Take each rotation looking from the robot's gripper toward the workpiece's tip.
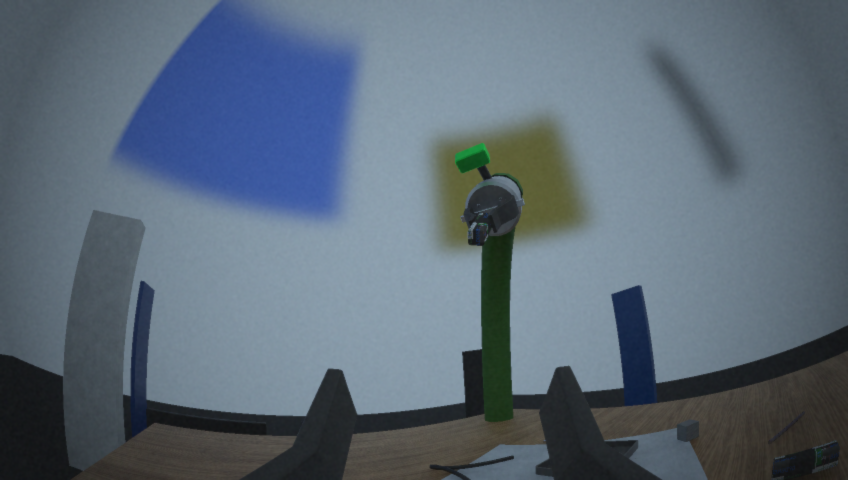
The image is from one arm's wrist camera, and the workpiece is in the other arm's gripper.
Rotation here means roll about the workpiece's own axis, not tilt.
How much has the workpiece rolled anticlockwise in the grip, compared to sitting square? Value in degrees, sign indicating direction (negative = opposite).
18
